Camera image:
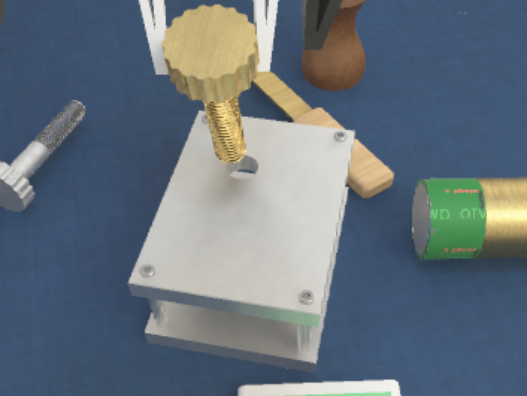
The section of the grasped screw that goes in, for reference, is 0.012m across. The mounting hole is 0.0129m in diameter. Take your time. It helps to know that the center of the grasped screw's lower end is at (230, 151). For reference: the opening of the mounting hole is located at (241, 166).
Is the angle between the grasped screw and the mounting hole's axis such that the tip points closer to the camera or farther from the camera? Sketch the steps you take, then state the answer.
If it were straight, the grasped screw would be seen about 47° from end-on
It's seen about 34° from end-on
Its rear end leans 47 - 34 = 13° closer to the camera, so its tip points farther from the camera
So: farther

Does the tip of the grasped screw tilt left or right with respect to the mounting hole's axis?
right

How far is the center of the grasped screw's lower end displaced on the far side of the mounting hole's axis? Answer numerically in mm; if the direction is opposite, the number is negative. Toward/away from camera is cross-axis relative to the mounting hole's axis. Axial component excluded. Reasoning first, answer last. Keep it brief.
Tip at (230, 151), mounting hole at (241, 166)
Gap along the axis ≈ 5.9 mm
Pushed straight in, it lands at (231, 162)
Its miss has a component of 4.9 px farther from the camera
Scale that way ≈ 1.83 px/mm
Offset = 4.9 / 1.83 = 2.7 mm
So: 2.7

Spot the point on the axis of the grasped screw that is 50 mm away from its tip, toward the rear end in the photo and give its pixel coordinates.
(213, 60)

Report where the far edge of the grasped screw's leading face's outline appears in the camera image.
(229, 138)

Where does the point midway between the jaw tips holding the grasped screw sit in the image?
(213, 73)

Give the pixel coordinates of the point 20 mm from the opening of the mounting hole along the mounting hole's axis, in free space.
(239, 127)
